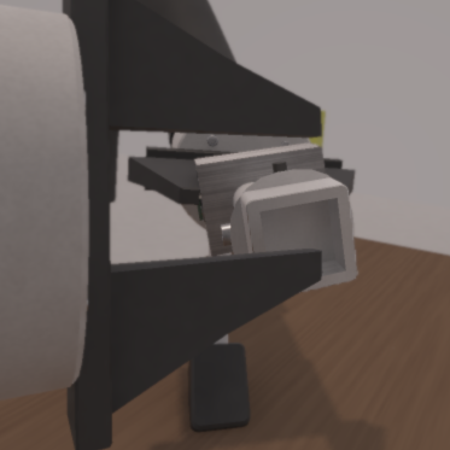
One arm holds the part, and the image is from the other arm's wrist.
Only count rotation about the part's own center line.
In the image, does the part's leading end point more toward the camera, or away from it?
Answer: toward
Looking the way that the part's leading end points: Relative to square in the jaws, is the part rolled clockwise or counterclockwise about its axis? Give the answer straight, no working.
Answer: clockwise
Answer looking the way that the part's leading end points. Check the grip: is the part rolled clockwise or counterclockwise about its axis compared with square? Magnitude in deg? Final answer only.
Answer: 12° clockwise
